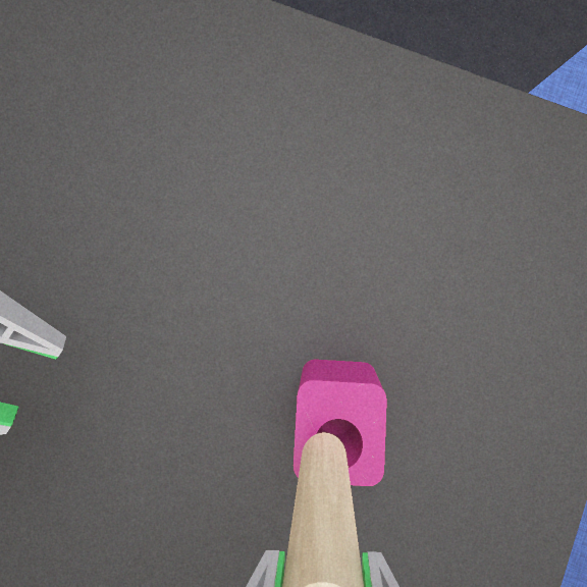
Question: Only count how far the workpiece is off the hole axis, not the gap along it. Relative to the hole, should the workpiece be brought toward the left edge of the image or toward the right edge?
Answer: It should be brought toward the right edge.
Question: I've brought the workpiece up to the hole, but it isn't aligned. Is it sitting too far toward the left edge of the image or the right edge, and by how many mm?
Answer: The left edge, 8 mm
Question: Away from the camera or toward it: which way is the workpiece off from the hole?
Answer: away
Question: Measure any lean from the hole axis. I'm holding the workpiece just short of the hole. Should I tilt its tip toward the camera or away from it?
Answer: Toward the camera.
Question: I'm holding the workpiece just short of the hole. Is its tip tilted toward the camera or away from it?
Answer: Away from the camera.
